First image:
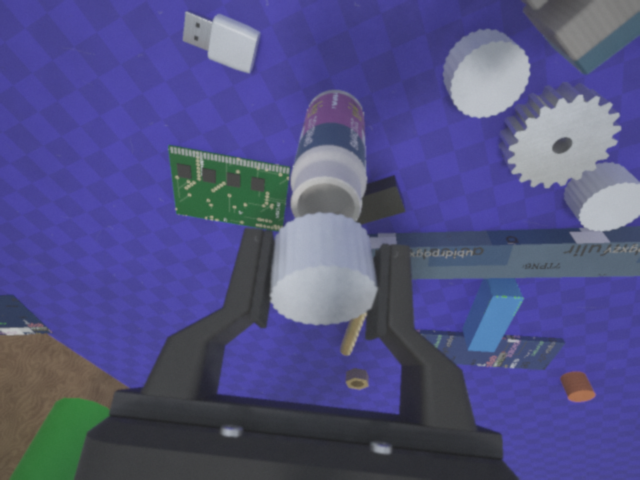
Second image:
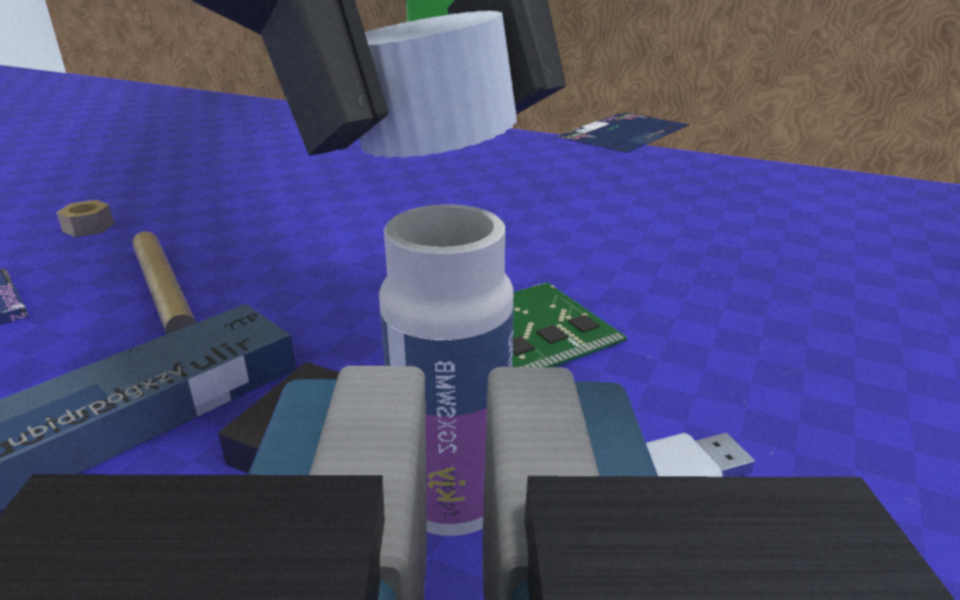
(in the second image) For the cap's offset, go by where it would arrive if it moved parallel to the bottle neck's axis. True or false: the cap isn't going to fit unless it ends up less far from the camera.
True
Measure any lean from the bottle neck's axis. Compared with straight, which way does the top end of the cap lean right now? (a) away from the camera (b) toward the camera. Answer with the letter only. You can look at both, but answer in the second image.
a
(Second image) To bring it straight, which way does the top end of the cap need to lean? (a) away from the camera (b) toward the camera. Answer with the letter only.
b
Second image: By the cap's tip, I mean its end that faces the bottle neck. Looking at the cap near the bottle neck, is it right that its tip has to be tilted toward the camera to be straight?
No
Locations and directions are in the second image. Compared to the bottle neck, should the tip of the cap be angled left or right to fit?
Left.
